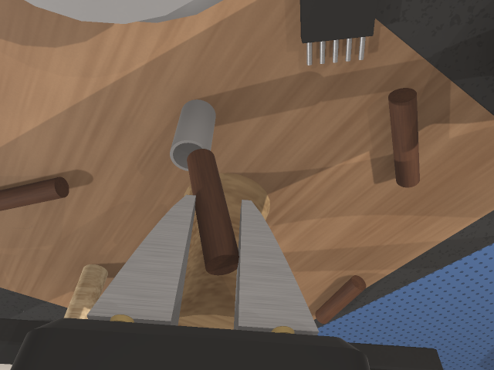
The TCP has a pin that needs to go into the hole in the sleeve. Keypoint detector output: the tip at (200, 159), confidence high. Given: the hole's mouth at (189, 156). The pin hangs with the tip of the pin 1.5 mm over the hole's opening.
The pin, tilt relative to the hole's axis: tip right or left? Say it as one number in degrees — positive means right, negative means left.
-14
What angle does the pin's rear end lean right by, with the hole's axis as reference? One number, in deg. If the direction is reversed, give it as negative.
14
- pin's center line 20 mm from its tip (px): (208, 195)
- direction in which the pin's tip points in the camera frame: [-0.22, -0.70, 0.68]
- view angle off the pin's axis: 42 degrees
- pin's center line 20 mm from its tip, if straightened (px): (194, 194)
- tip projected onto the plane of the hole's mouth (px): (201, 157)
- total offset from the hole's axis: 5 mm
